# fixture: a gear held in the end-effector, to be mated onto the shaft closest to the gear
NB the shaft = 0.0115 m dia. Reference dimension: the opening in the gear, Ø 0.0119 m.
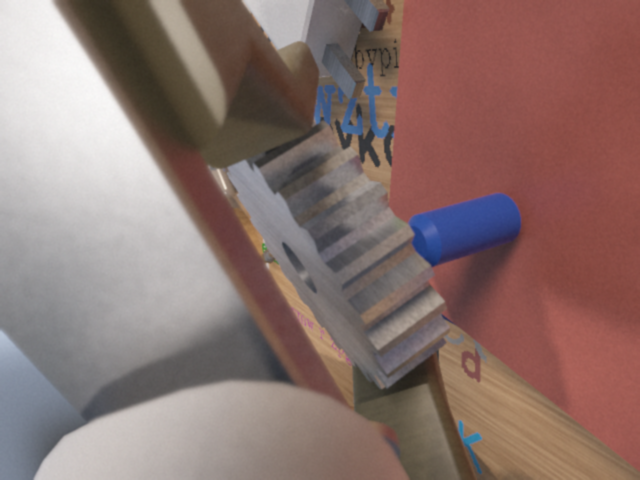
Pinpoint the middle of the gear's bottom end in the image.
[355, 230]
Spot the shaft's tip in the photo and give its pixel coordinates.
[415, 243]
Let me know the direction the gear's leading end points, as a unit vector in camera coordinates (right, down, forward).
[0.81, -0.54, 0.21]
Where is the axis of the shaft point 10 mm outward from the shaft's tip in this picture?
[375, 255]
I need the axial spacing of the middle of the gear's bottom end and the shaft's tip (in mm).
12.6
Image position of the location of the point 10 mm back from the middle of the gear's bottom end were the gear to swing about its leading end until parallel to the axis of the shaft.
[311, 242]
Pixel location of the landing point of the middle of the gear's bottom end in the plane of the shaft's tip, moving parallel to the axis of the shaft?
[406, 216]
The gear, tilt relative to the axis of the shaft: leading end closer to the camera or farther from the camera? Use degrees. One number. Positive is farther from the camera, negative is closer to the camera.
-14.2
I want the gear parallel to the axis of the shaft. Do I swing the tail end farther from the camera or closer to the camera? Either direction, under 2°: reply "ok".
Closer
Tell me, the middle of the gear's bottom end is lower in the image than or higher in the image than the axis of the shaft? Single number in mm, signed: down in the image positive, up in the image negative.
-5.8
